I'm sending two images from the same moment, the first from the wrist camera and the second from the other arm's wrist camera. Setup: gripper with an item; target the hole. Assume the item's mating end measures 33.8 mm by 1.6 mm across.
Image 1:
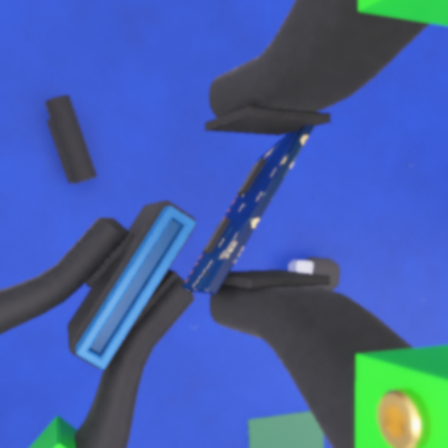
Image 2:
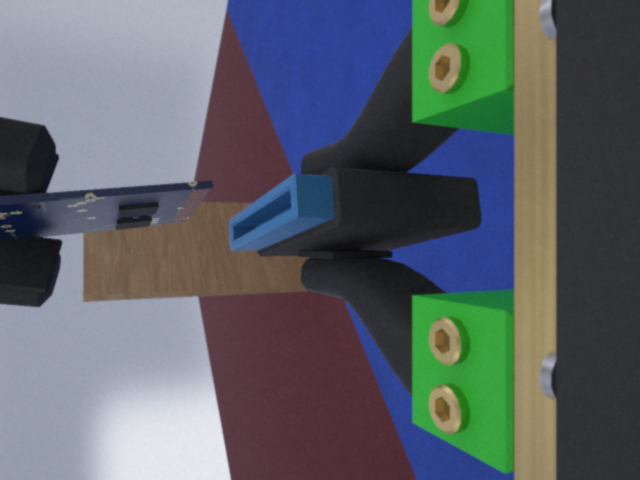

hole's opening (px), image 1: [137, 287]
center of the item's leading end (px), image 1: [223, 224]
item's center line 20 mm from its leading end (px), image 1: [239, 214]
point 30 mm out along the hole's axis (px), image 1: [156, 302]
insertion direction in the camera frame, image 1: [-0.25, -0.04, 0.97]
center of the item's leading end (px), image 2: [197, 203]
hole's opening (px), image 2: [255, 218]
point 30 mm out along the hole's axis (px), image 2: [89, 215]
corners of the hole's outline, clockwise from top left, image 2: [231, 226], [289, 188], [290, 207], [231, 240]
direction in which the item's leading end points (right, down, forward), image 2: [0.90, -0.13, 0.43]
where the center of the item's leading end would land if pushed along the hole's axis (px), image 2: [225, 204]
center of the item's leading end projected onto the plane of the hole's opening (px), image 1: [216, 224]
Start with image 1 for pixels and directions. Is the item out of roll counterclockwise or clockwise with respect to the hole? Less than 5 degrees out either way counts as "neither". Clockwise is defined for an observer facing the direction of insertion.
neither
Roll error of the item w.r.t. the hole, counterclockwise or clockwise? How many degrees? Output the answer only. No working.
counterclockwise, 0.9 degrees
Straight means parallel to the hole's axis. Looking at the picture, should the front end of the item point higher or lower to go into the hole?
higher
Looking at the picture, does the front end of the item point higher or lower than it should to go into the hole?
lower
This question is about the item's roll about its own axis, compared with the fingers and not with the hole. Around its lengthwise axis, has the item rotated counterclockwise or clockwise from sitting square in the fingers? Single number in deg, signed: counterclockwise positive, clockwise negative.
-31.8
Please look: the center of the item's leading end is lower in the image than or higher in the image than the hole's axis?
higher
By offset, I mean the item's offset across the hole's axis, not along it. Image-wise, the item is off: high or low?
High
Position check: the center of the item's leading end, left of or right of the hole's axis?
right
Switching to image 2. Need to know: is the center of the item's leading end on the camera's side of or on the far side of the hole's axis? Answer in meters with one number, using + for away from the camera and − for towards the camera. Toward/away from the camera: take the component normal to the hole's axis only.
0.023
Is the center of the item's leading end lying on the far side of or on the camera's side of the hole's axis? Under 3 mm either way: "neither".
far side
